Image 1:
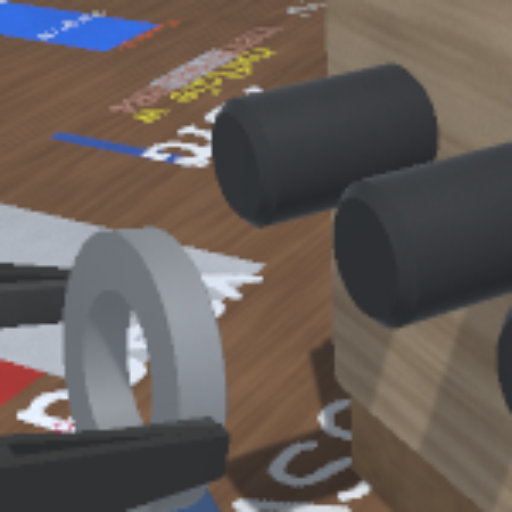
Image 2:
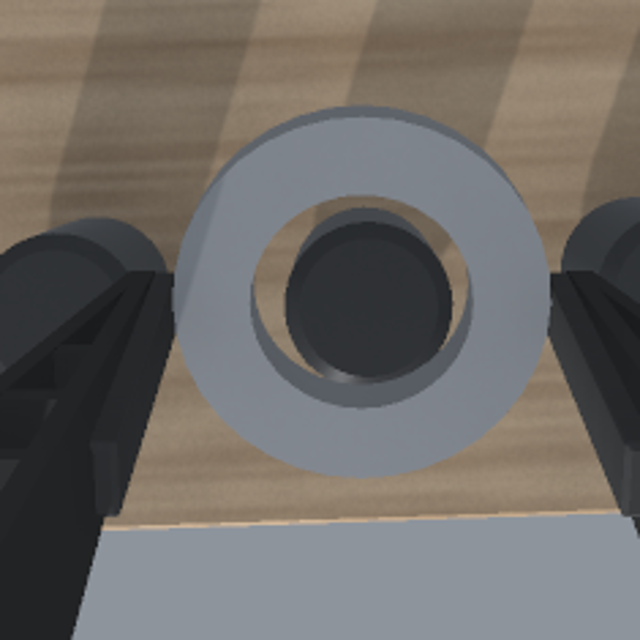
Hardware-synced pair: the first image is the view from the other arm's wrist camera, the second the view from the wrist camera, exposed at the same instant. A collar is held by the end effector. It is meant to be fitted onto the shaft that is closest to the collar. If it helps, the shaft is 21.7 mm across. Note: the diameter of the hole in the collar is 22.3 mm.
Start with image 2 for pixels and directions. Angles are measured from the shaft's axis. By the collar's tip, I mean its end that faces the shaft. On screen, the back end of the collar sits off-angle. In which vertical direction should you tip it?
Up
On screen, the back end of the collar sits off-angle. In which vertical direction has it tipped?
Down
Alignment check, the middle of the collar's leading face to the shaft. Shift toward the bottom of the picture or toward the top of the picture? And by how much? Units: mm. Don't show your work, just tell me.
Down, 6.9 mm
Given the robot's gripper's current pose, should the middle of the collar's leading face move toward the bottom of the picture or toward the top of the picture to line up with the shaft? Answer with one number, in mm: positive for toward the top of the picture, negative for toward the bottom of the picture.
-6.9
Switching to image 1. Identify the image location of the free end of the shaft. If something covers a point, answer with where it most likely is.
(364, 259)
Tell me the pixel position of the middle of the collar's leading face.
(161, 368)
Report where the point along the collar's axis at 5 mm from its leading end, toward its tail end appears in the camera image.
(127, 372)
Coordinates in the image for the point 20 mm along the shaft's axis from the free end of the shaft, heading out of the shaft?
(238, 295)
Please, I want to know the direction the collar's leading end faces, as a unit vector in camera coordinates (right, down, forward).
[0.86, -0.10, 0.51]
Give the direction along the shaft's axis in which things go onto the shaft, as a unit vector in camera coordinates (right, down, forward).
[0.87, -0.27, 0.41]
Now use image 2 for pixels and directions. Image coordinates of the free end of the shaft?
(368, 308)
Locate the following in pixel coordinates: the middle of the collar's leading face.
(360, 284)
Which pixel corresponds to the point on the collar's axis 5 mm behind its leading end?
(361, 299)
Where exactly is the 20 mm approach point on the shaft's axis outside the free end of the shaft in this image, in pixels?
(371, 331)
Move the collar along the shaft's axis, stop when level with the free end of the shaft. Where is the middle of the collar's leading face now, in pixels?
(358, 254)
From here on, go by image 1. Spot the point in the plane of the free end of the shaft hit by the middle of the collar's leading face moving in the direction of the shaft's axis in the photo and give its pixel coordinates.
(368, 305)
